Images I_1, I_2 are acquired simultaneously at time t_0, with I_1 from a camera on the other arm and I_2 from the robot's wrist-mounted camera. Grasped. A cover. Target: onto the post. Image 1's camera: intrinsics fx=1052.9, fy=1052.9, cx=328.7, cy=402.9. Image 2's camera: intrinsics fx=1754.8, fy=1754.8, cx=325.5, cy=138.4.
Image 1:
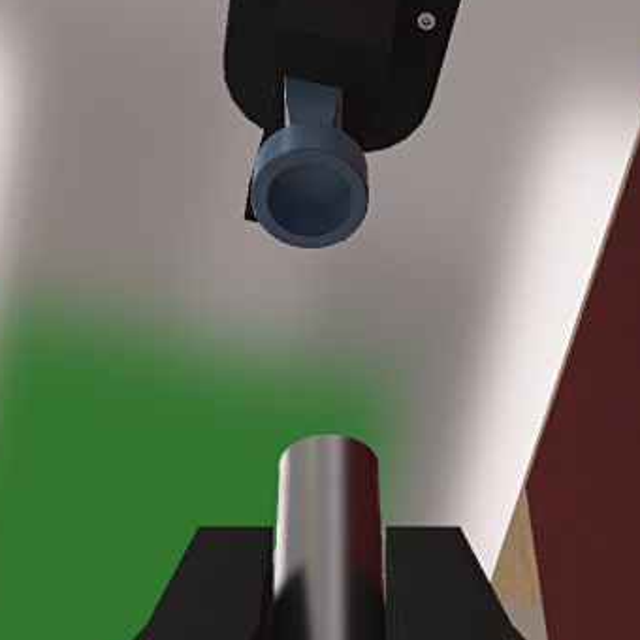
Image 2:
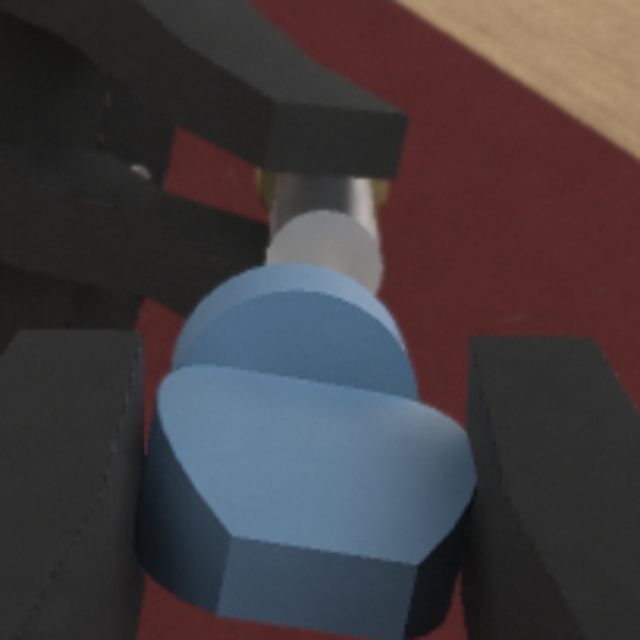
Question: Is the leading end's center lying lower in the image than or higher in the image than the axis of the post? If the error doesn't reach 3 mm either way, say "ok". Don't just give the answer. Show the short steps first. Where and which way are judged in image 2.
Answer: Leading end at (289, 376), post at (323, 267)
Gap along the axis ≈ 54.7 mm
Pushed straight on, it lands at (297, 234)
Its miss has a component of 33.5 px toward the top of the picture
Scale that way ≈ 8.5 px/mm
Offset = 33.5 / 8.5 = 3.9 mm
=> higher

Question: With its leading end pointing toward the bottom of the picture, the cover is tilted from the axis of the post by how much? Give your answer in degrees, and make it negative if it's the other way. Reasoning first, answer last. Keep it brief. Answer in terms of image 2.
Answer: Leading end at (289, 376)
30 mm back along its center line: (308, 521)
If it were straight, that would be at (282, 509)
The difference has a component of 13.2 px toward the bottom of the picture
At about 14.19 px/mm, that's 13.2 / 14.19 = 0.9 mm
Its rear end leans asin(0.9 / 30) = 2° that way, so its leading end points toward the top of the picture
=> -2
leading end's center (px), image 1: (309, 201)
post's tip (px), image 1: (329, 467)
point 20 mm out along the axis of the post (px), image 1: (329, 362)
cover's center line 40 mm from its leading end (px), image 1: (316, 88)
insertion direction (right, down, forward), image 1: [0.00, 0.73, -0.68]
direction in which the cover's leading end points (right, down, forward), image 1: [-0.02, 0.69, -0.73]
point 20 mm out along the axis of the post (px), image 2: (324, 313)
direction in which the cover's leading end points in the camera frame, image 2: [-0.06, -0.19, 0.98]
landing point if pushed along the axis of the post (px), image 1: (304, 449)

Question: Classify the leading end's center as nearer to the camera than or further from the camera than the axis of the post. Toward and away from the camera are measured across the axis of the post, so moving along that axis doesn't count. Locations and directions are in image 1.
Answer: nearer

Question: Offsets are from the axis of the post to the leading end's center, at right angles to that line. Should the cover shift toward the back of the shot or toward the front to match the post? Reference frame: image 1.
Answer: Toward the back
